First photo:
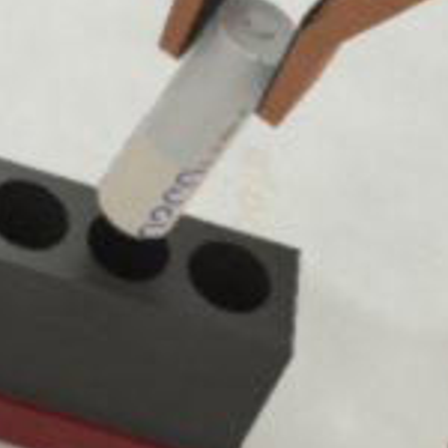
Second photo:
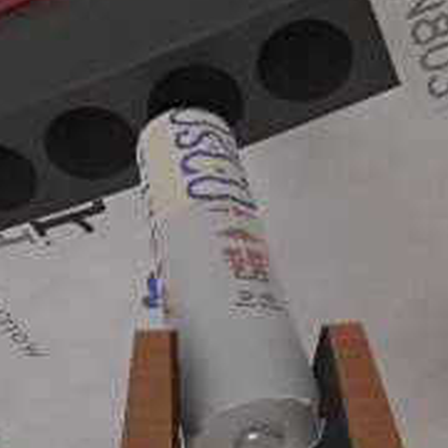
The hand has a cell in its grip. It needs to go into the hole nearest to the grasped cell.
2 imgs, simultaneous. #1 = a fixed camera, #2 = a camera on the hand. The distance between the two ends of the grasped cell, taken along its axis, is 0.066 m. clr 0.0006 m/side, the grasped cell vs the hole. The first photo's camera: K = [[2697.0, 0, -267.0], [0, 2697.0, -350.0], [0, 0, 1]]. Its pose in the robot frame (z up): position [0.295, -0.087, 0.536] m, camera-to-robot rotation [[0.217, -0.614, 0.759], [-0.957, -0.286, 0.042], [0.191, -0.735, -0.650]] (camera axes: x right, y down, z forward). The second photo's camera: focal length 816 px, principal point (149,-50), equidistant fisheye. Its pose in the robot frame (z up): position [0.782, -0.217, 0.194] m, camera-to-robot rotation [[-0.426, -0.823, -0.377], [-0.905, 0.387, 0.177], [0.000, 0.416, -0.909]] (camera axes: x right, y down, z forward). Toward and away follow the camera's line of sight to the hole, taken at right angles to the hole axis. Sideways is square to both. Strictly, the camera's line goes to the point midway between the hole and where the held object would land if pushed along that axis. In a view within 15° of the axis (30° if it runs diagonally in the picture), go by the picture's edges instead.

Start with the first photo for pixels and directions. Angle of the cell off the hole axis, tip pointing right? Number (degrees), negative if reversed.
-6

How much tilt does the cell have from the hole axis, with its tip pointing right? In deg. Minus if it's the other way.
-6
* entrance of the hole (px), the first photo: (128,245)
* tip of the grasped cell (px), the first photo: (135,203)
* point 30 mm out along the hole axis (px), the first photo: (167,164)
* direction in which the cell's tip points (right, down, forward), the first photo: [-0.30, 0.69, 0.66]
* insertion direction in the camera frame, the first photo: [-0.19, 0.74, 0.65]
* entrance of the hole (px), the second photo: (195,105)
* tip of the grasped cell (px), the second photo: (184,147)
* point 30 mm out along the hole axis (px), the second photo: (203,206)
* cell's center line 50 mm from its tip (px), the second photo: (236,353)
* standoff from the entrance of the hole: 13.3 mm
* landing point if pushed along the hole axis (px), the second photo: (182,106)
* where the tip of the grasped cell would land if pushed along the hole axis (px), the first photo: (118,239)

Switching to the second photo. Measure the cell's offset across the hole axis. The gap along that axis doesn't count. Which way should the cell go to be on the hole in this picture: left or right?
right

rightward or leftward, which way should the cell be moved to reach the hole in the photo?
rightward
